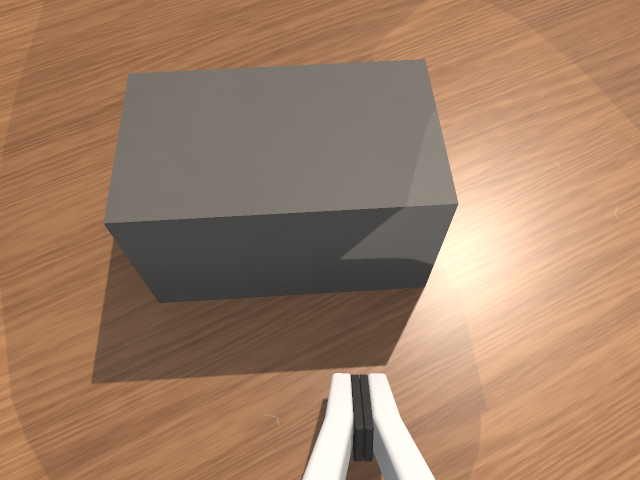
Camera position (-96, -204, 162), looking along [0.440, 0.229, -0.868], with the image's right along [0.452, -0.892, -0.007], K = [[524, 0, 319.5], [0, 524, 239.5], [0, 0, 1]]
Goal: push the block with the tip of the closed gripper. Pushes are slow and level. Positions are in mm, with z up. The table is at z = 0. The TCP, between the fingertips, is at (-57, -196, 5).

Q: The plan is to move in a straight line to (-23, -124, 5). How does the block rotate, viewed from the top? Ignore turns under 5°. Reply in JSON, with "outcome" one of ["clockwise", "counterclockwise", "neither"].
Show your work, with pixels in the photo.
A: The push goes from (358, 389) to (216, 210).
In the photo, it goes mostly up.
The center of mass is at (285, 186). Projected to the push's height, it's at (289, 220).
The push's line passes left of the center of mass.
Pushing up, left of the center of mass, turns it clockwise.
Answer: {"outcome": "clockwise"}
